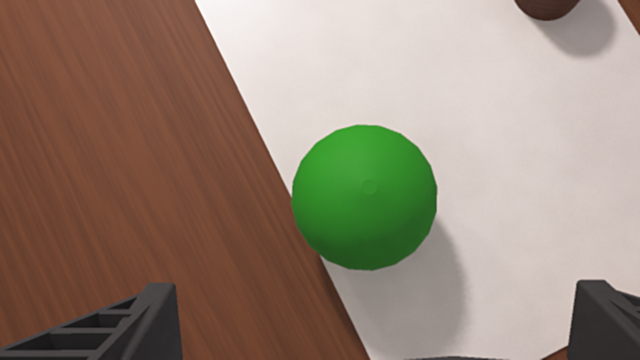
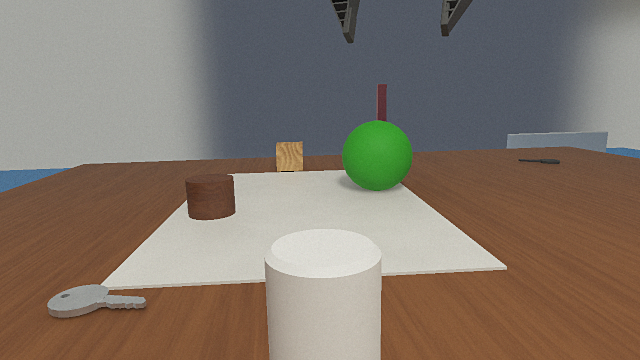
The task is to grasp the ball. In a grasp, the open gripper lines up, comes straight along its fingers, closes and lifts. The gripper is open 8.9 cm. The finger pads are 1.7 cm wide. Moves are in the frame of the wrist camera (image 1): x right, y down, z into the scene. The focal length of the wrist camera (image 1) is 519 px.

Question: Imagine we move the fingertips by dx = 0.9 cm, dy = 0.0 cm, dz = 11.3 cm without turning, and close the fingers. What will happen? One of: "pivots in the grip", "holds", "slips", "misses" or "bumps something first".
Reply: slips

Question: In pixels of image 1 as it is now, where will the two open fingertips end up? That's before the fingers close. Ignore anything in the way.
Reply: [267, 252] and [467, 250]

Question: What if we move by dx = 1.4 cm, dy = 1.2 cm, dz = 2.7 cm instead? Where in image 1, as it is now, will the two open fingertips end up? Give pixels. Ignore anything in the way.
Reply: [256, 338] and [575, 337]

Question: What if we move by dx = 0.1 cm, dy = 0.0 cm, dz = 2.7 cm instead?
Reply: [208, 295] and [526, 293]

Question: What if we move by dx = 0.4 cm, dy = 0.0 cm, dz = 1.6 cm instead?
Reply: [211, 305] and [556, 303]
